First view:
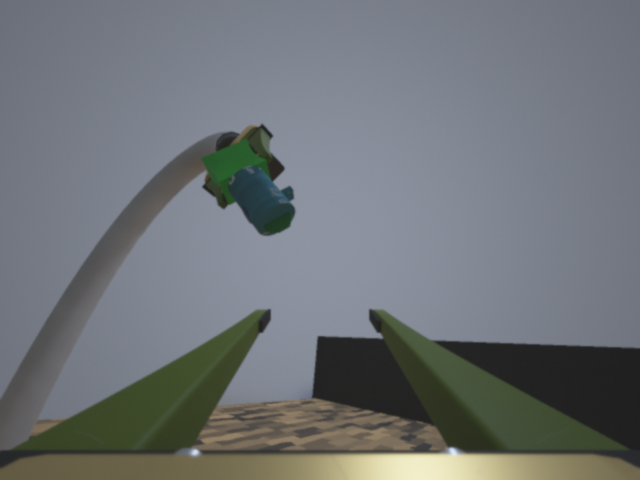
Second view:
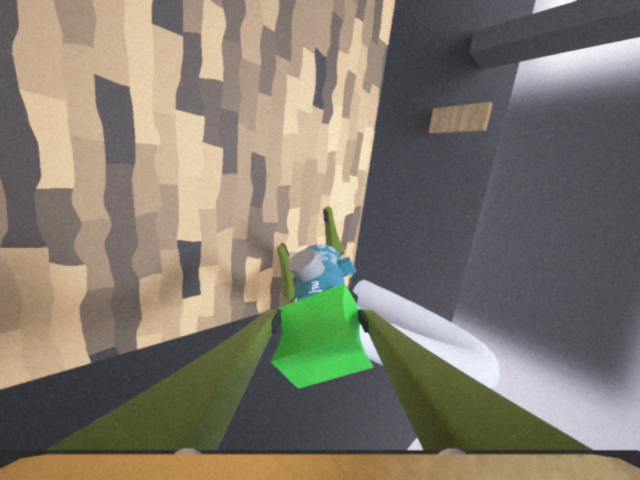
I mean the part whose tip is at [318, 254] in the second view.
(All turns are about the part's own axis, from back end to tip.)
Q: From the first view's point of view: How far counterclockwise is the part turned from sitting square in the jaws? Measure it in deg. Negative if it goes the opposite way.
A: -26
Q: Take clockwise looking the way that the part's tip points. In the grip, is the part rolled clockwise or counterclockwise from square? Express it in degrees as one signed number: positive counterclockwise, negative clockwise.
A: 26
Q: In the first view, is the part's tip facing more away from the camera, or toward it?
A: toward
